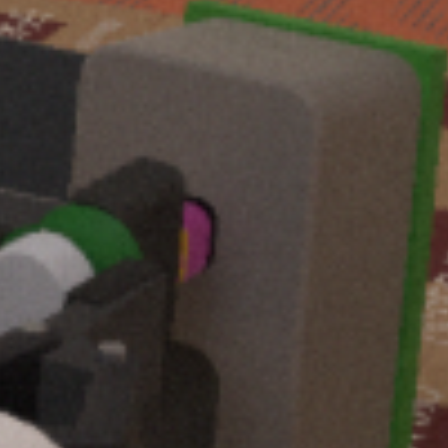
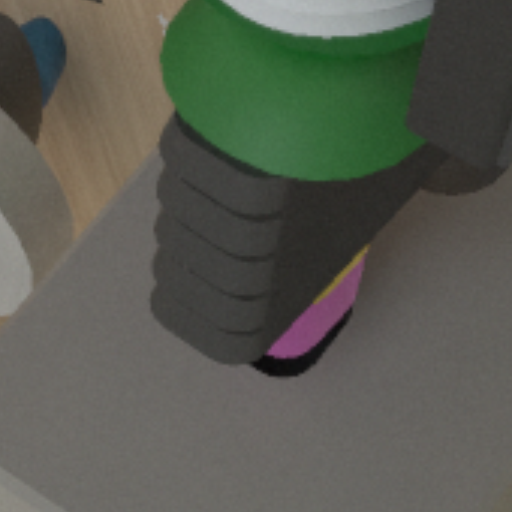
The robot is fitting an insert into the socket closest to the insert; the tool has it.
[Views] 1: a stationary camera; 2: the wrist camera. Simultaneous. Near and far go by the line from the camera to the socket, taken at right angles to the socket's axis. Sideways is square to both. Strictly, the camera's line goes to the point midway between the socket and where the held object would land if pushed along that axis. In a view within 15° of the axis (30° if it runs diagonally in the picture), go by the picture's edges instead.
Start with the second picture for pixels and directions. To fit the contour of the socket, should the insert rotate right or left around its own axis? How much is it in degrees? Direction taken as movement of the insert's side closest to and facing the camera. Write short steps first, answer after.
Across its leading end, its midline runs from (256, 284) to (327, 330)
Matched to the socket, that would run from (255, 286) to (328, 329)
So it's rolled about 3° left
Final answer: 3° right

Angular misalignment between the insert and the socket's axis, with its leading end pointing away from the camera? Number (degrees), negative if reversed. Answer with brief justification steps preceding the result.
Leading end at (291, 307)
30 mm back along its center line: (328, 111)
If it were straight, that would be at (320, 137)
The difference has a component of 28.0 px farther from the camera
At about 9.5 px/mm, that's 28.0 / 9.5 = 2.9 mm
Its rear end leans asin(2.9 / 30) = 6° that way, so its leading end points closer to the camera
Final answer: -6

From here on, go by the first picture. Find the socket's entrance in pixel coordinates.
(192, 233)

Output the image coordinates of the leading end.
(187, 235)

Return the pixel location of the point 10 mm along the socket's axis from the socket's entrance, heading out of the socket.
(166, 242)

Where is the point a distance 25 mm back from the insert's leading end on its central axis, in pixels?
(124, 272)

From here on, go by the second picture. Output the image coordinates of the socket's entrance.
(290, 317)

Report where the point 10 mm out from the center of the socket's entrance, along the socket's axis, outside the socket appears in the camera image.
(298, 268)

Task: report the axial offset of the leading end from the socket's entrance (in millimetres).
1.9

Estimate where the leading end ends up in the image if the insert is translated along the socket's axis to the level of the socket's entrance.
(290, 316)

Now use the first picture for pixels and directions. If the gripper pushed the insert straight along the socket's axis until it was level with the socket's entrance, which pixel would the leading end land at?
(192, 233)

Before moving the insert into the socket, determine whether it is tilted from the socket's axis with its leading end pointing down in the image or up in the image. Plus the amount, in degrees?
6° up

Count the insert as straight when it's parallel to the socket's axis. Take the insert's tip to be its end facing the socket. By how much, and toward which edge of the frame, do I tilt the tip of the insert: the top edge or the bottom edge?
6° toward the bottom edge
